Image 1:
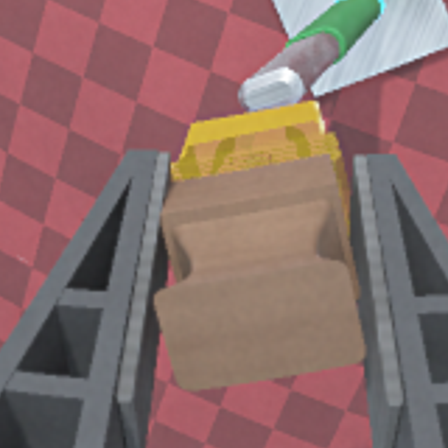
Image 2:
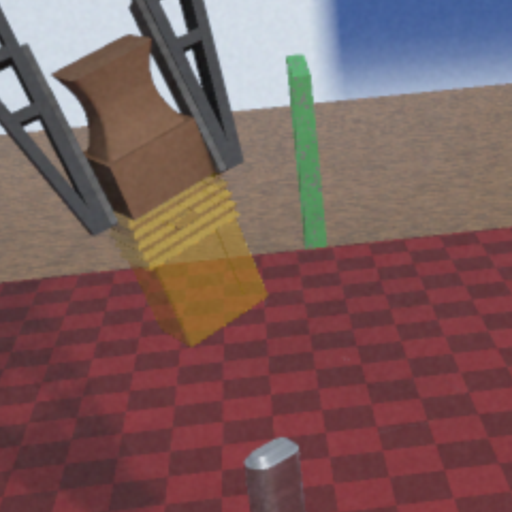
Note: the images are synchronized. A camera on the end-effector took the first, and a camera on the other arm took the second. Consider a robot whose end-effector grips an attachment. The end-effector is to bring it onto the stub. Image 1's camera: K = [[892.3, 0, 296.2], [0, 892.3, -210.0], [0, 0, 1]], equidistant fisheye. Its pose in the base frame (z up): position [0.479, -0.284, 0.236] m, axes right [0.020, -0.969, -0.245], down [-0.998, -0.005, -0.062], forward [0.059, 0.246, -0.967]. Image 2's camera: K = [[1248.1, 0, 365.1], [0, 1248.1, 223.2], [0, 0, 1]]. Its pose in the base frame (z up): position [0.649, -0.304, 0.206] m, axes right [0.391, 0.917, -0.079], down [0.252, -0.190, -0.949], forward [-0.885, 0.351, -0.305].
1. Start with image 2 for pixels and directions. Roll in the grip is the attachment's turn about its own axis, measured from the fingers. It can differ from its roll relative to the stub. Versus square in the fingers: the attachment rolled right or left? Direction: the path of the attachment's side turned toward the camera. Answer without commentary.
right
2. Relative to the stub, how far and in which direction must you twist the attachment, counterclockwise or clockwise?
Twist it 12° counterclockwise.
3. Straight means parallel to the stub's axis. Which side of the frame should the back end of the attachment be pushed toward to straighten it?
Right
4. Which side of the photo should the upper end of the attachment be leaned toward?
The right.
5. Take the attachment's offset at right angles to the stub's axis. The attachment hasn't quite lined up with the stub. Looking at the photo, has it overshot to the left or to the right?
It has overshot to the left.
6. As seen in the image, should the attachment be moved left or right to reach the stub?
Right
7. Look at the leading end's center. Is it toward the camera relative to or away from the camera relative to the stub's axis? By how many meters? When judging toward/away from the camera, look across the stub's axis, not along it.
toward, 0.002 m
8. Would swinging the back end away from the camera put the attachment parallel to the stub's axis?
yes
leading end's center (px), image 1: [262, 154]
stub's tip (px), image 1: [267, 95]
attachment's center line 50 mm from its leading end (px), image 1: [260, 313]
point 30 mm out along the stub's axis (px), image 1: [209, 149]
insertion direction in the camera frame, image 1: [0.25, 0.06, 0.97]
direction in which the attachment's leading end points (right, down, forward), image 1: [-0.03, 0.12, 0.99]
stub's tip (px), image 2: [270, 447]
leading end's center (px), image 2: [214, 313]
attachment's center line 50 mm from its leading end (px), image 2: [108, 73]
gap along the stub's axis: 0.030 m
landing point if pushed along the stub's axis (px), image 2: [232, 458]
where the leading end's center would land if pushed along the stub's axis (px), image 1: [312, 97]
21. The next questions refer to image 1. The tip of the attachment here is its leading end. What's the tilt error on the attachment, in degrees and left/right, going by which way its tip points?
16° left
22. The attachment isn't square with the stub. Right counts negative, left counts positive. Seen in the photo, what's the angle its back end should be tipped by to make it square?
16°
